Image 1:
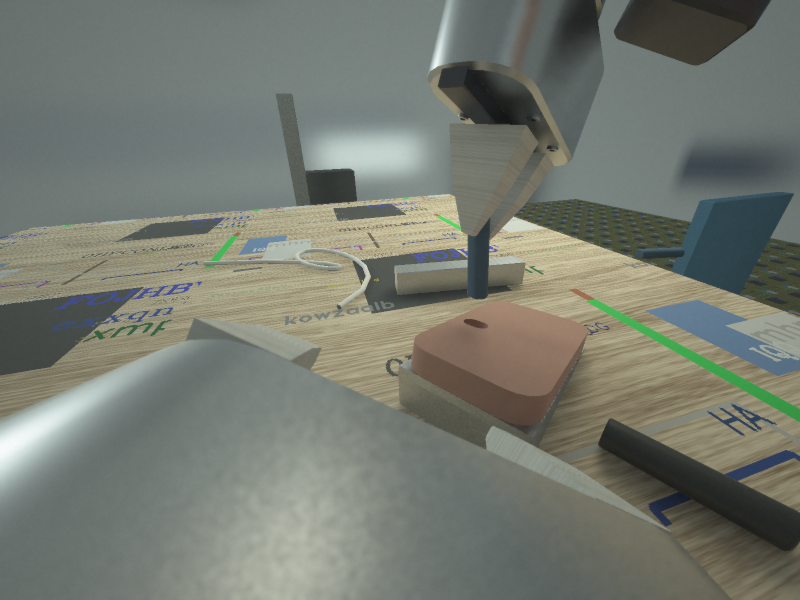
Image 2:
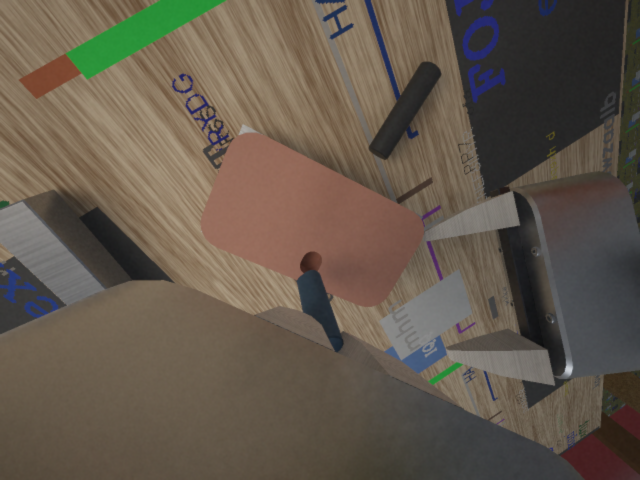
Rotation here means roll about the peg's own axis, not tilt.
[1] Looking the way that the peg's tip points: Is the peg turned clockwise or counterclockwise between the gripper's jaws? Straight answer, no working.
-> clockwise
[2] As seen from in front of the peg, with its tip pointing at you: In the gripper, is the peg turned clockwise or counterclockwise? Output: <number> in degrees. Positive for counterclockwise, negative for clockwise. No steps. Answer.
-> 30
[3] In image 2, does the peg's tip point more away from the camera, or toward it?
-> away
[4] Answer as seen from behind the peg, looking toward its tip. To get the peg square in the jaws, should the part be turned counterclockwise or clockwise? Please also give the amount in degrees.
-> counterclockwise, 30°
